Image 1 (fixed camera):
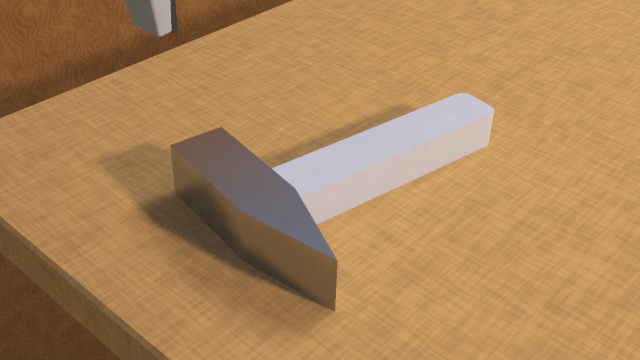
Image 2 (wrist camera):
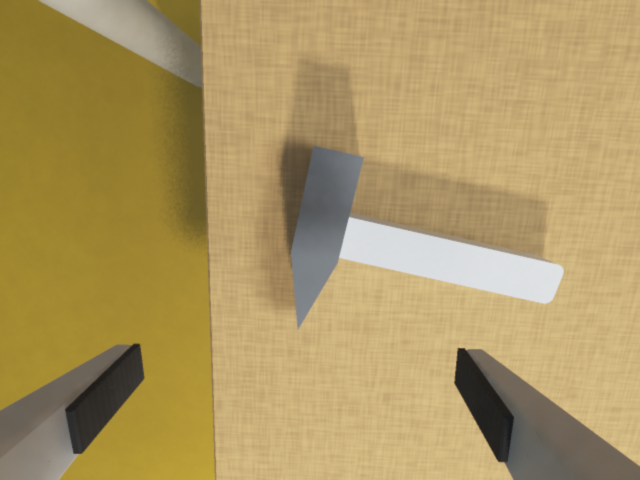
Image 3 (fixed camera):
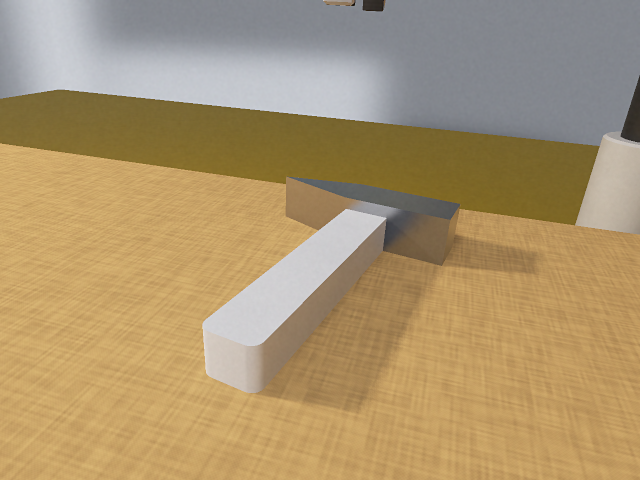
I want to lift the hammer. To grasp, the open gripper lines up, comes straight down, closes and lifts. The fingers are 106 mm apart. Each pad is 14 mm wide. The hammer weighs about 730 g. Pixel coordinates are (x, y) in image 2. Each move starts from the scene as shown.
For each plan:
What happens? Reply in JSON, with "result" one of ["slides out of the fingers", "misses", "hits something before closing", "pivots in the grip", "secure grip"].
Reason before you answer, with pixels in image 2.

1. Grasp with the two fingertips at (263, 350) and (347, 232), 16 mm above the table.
Way in: a finger hits the hammer at (341, 230).
Answer: {"result": "hits something before closing"}

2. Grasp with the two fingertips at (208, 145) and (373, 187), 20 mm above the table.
Way in: clear.
The fingers overlap it by 10 mm from their tips.
Width at the pads: 36 mm
Once gripped, the pads press on it about 10° from head-on.
Weight: about 730 g
Center of mass: (331, 226), 33 mm horizontally from the middle of where it's gripped
That's more twist than the pads can resist.
Answer: {"result": "pivots in the grip"}
